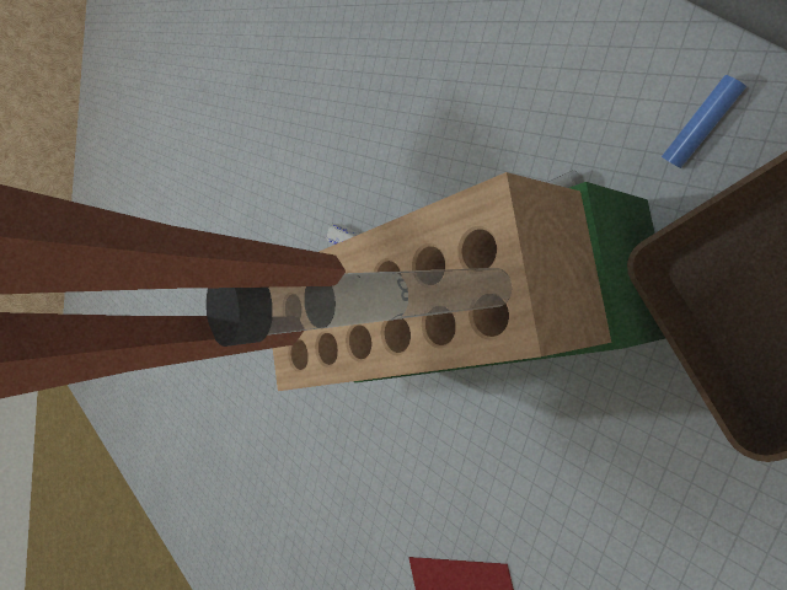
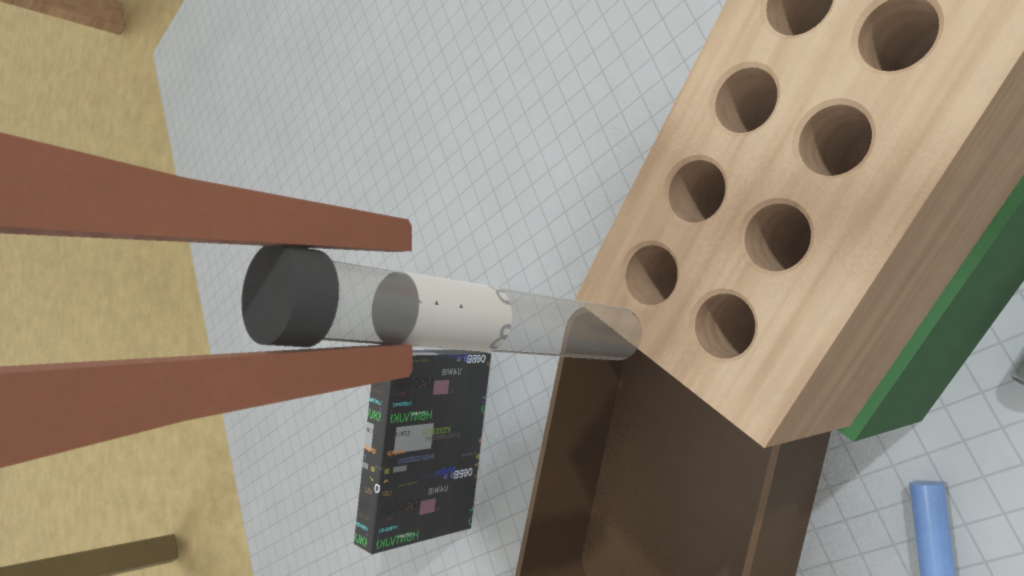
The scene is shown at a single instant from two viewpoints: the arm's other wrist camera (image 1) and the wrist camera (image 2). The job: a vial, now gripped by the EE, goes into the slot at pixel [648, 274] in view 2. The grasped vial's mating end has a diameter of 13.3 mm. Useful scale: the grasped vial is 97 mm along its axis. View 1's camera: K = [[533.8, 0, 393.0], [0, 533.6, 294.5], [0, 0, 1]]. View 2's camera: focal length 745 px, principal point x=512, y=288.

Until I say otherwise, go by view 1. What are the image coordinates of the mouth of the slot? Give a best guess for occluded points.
x=488, y=315
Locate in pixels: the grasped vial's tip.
x=497, y=287
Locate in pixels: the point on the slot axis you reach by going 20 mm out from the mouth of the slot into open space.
x=454, y=318
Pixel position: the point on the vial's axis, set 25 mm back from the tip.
x=447, y=291
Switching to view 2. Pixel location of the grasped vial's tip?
x=620, y=333
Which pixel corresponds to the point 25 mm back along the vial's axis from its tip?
x=558, y=326
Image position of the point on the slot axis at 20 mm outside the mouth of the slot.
x=604, y=269
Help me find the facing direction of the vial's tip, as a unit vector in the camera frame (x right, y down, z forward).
[0.67, 0.11, 0.74]
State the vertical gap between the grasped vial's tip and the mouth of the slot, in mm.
11.8
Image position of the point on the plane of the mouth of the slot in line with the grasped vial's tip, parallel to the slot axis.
x=646, y=334
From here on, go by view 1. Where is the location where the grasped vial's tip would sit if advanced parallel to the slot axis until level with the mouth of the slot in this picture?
x=516, y=286
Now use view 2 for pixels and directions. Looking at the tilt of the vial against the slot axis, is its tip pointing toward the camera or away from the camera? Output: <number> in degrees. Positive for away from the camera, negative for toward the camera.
0
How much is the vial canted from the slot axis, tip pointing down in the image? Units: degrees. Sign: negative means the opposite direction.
3
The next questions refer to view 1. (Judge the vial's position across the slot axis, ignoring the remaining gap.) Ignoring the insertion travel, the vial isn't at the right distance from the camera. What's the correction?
Move it farther from the camera.
